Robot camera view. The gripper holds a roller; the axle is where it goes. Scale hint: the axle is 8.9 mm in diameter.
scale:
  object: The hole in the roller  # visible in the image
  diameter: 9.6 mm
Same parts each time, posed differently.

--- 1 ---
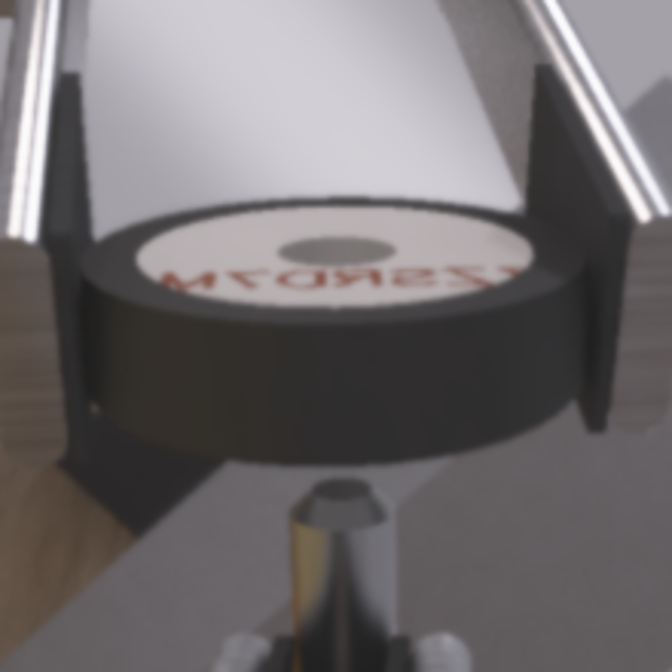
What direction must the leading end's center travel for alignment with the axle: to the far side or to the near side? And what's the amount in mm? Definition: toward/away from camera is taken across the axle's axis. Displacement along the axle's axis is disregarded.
0.0 mm
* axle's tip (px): (341,488)
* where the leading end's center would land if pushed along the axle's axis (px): (342,489)
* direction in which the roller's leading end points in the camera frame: [-0.01, 0.94, 0.33]
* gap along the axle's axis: 9.5 mm

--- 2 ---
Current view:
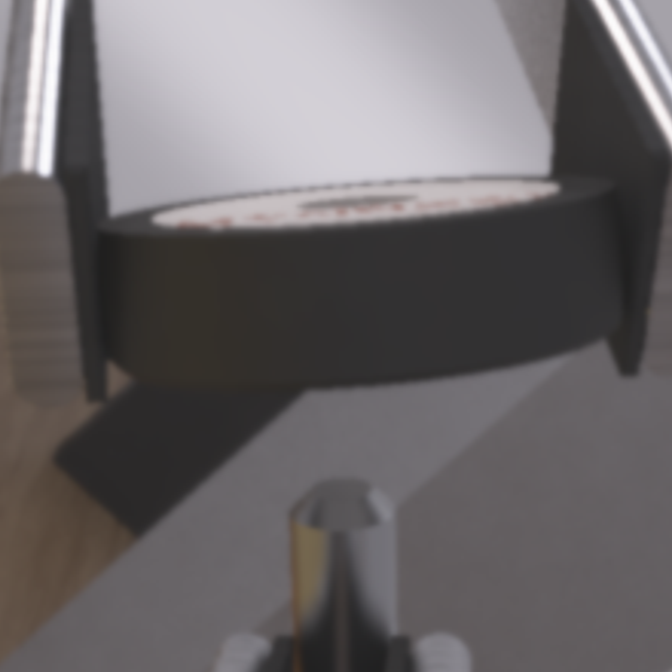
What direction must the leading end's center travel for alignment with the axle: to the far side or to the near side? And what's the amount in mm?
far side, 4.7 mm
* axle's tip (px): (341,488)
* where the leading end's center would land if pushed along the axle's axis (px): (372,510)
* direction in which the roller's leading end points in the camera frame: [0.07, 0.98, 0.20]
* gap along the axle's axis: 14.4 mm

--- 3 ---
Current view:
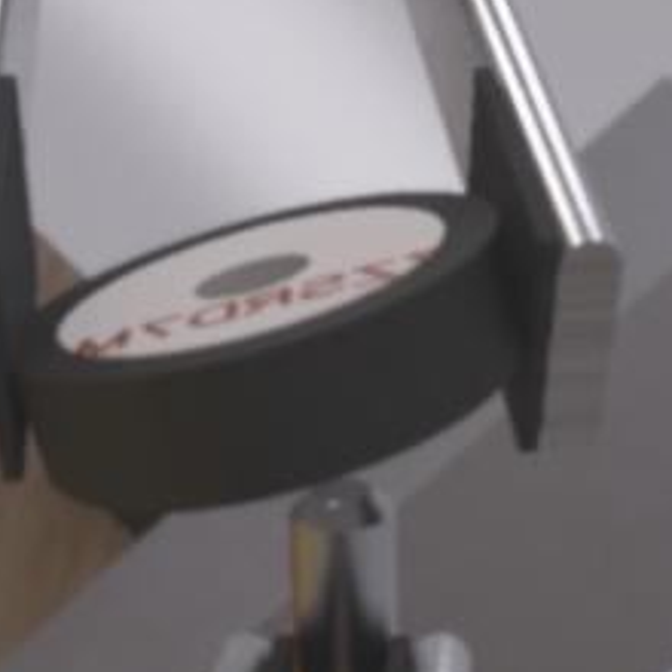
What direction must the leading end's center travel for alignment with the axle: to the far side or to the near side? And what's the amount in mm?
far side, 1.5 mm
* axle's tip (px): (341,488)
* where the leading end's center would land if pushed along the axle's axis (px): (293,497)
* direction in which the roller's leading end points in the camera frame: [0.23, 0.90, 0.36]
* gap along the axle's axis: 8.4 mm

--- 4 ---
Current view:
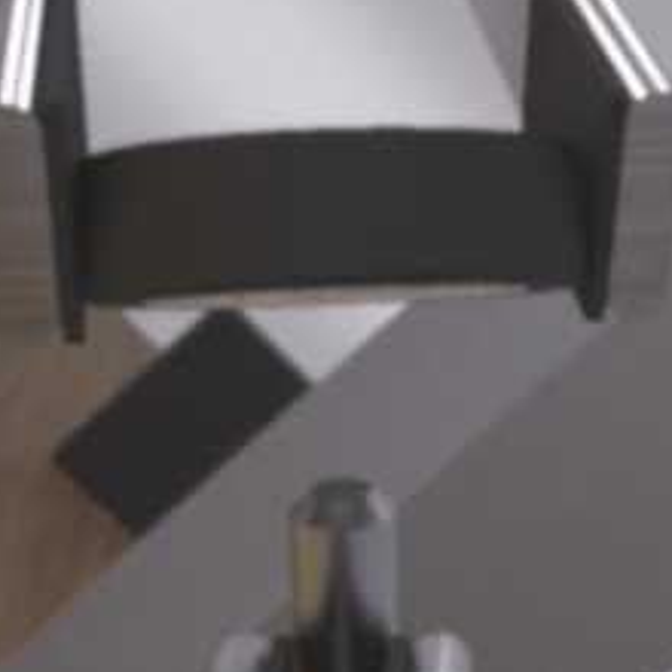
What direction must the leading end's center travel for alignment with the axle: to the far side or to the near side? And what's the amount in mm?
far side, 0.1 mm
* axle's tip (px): (341,488)
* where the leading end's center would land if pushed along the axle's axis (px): (341,489)
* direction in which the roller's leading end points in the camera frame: [0.04, 1.00, 0.03]
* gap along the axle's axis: 16.7 mm

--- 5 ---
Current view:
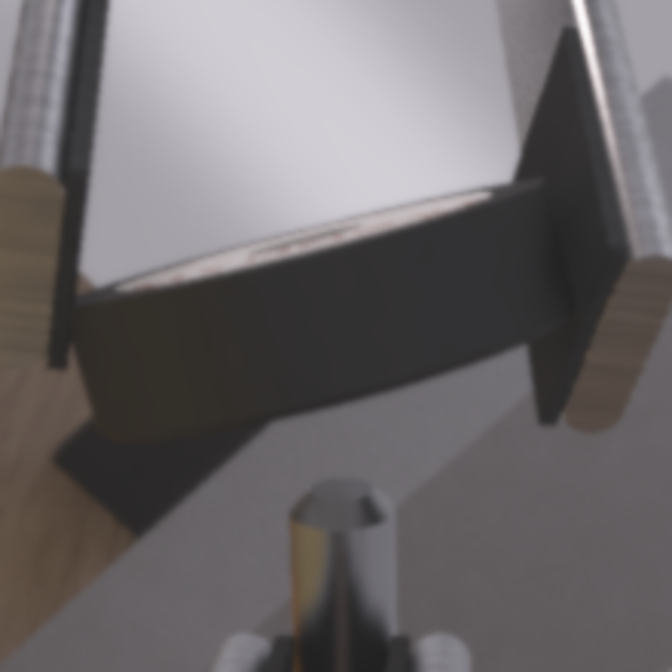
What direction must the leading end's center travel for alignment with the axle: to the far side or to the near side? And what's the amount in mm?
near side, 0.2 mm
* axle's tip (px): (341,488)
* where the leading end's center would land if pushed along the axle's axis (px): (342,487)
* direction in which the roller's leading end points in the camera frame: [0.24, 0.96, 0.17]
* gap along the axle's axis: 10.5 mm

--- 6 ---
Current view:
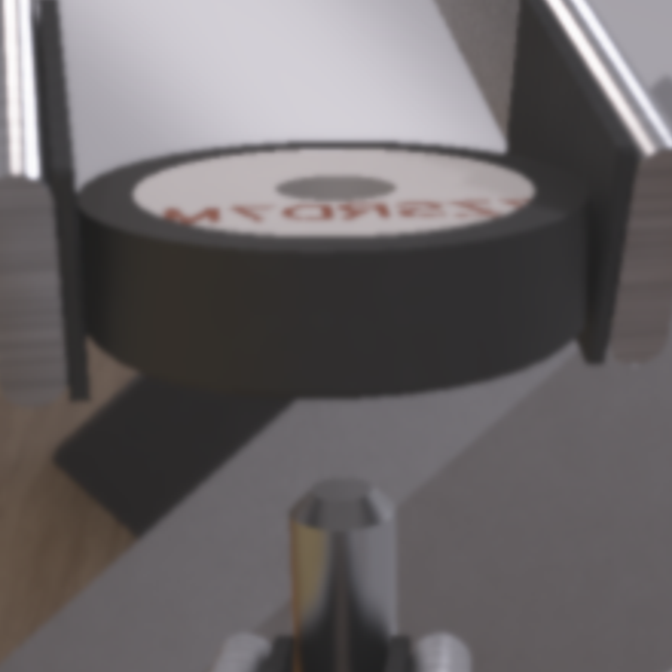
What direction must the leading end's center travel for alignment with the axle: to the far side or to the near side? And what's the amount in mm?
0.0 mm
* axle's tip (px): (341,488)
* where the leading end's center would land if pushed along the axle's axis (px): (341,488)
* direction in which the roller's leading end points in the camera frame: [-0.01, 0.94, 0.33]
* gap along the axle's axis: 14.7 mm

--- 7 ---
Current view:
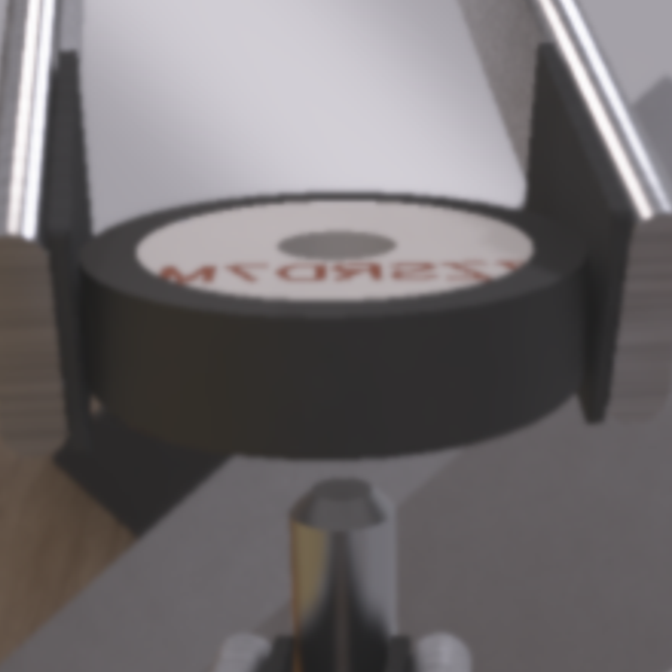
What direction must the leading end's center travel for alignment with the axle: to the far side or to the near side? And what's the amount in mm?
0.0 mm
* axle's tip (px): (341,488)
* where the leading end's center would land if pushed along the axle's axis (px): (341,488)
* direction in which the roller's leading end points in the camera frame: [-0.01, 0.94, 0.33]
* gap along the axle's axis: 10.0 mm
